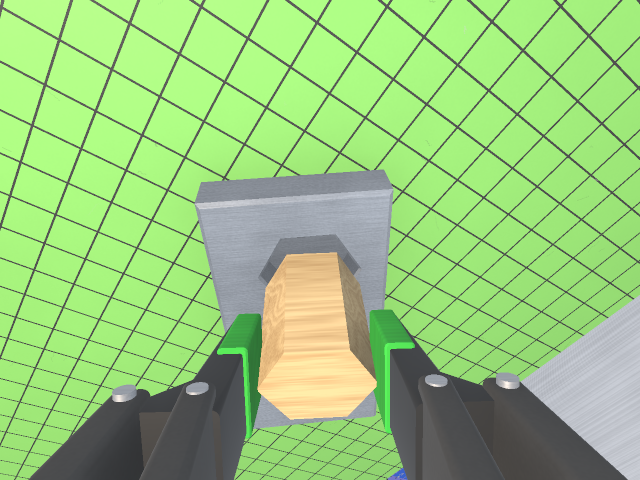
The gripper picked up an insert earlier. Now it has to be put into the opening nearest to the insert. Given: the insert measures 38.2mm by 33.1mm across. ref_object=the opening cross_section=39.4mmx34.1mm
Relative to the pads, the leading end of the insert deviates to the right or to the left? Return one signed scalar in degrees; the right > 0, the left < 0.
-1.1
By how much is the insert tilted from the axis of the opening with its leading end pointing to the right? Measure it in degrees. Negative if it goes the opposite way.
+2.5
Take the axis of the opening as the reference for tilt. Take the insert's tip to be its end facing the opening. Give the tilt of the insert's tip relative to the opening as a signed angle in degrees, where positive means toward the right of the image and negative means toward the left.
+2.5°
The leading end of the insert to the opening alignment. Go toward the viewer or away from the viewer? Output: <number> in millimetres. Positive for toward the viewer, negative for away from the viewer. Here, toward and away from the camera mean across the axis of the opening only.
+6.0
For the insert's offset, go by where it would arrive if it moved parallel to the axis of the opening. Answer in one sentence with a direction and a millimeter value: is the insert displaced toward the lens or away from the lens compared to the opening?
It is displaced 6.0 mm away from the lens.
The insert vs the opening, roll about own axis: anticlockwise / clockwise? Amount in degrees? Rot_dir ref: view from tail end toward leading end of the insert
1.1° clockwise
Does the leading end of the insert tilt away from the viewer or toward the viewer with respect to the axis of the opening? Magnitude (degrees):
0.6° away
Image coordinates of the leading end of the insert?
(312, 286)
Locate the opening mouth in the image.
(310, 273)
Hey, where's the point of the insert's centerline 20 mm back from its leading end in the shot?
(314, 322)
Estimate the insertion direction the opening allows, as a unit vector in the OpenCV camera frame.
[-0.09, -0.57, 0.81]
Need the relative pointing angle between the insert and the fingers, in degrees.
27.2
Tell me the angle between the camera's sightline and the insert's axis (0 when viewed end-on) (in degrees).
41.0
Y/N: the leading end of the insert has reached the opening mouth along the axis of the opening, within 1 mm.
Yes
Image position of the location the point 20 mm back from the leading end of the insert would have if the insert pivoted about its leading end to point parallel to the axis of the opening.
(317, 322)
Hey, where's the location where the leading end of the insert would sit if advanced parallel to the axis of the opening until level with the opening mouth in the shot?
(312, 284)
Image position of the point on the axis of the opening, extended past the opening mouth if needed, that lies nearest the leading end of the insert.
(310, 275)
